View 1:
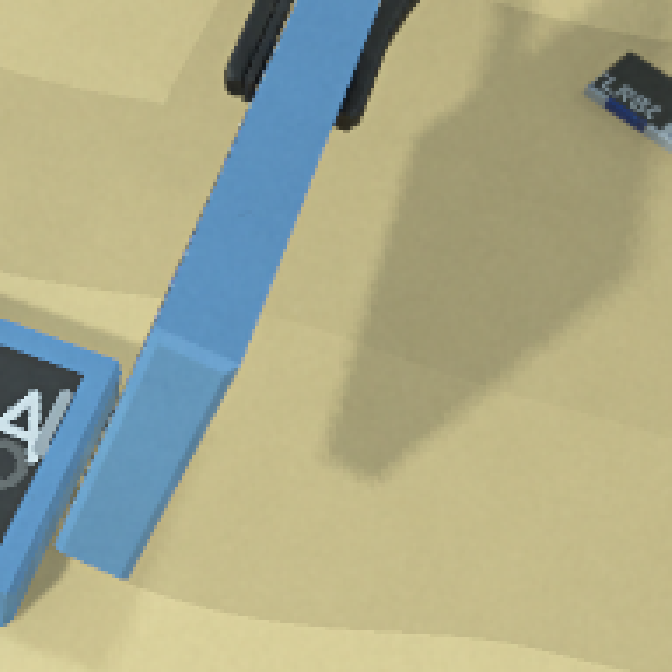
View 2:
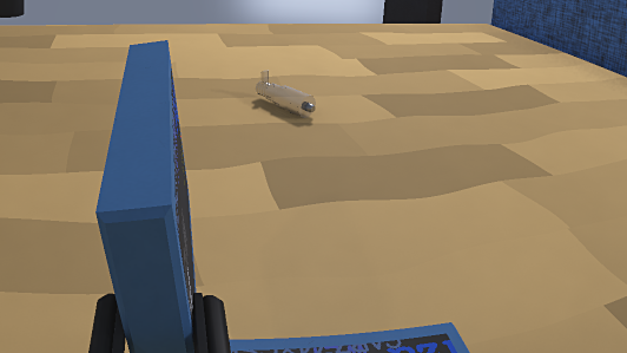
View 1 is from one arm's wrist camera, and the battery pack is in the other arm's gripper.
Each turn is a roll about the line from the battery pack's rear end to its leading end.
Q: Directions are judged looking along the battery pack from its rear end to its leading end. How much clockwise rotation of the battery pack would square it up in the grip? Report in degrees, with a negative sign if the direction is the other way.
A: +9
